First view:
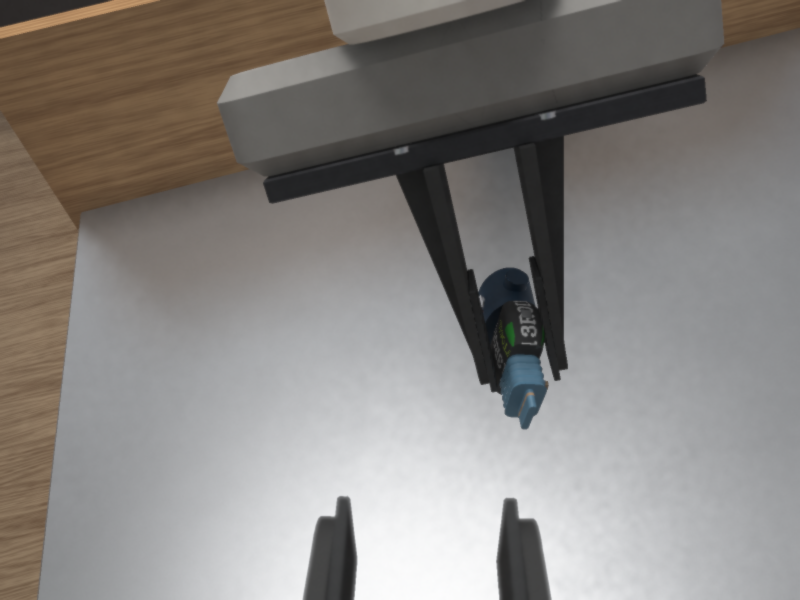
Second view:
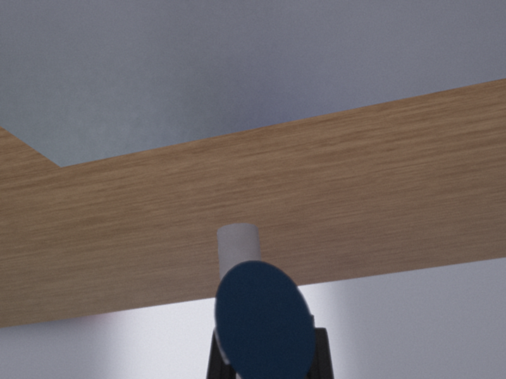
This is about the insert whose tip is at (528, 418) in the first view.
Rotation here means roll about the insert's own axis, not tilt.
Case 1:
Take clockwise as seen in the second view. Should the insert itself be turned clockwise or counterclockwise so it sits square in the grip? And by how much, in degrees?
Clockwise, 21°

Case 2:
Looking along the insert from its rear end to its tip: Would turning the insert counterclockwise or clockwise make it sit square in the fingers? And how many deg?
Clockwise, 21°
